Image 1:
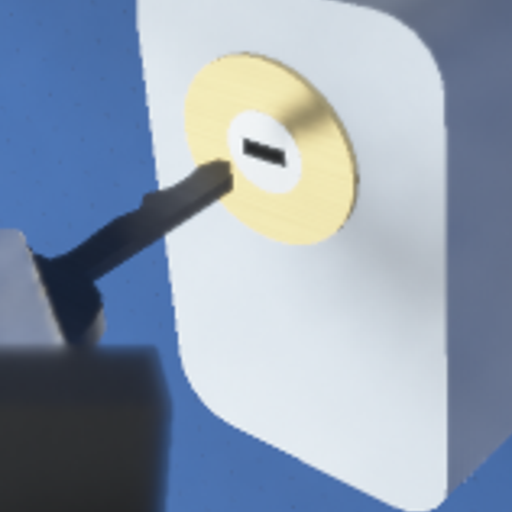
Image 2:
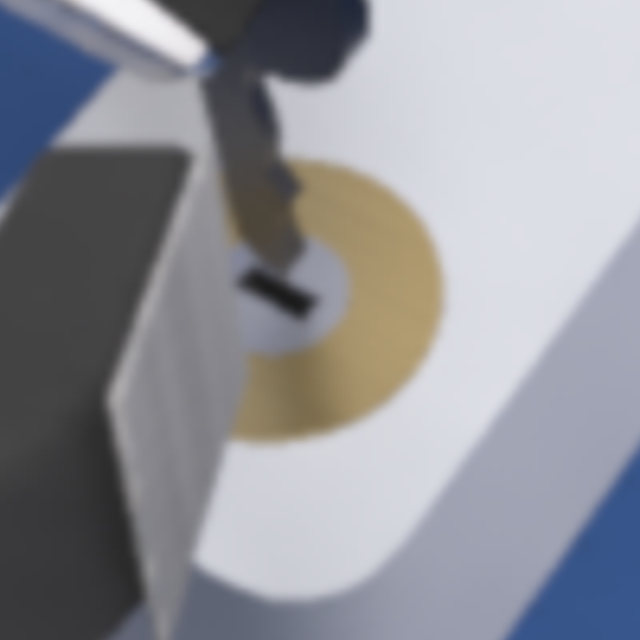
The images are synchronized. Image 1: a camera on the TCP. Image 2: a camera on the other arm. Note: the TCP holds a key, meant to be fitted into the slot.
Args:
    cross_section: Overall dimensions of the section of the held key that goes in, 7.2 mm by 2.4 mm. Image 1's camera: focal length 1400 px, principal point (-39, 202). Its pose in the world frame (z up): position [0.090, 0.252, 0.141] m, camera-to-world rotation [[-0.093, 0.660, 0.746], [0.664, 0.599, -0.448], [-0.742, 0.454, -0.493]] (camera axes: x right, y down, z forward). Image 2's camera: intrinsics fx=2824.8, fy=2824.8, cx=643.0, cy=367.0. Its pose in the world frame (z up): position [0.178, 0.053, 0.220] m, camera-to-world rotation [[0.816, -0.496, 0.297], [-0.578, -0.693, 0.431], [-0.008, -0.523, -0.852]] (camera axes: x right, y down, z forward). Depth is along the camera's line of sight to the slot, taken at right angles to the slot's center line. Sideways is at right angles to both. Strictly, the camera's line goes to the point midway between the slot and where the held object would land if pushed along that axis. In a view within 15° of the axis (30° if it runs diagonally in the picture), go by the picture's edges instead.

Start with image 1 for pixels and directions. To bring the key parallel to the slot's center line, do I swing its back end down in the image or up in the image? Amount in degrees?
down, 1°
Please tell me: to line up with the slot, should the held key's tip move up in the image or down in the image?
down
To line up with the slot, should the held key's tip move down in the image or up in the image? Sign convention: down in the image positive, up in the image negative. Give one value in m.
+0.0013
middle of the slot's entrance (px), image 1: (264, 152)
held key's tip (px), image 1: (226, 167)
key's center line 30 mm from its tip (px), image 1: (77, 263)
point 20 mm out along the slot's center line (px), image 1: (171, 215)
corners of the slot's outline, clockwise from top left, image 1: (242, 136), (285, 150), (286, 168), (243, 154)
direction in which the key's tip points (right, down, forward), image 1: [0.75, -0.44, 0.50]
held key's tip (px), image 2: (283, 263)
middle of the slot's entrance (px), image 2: (277, 292)
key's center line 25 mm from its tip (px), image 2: (244, 96)
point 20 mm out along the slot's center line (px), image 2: (249, 163)
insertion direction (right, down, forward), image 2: [0.01, 0.52, 0.85]
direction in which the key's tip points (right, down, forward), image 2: [0.02, 0.51, 0.86]
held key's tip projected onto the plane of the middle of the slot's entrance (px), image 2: (291, 302)
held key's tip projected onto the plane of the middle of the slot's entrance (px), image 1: (254, 148)
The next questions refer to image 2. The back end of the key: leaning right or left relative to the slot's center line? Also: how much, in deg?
left, 1°
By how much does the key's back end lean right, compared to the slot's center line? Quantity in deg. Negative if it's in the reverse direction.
-1
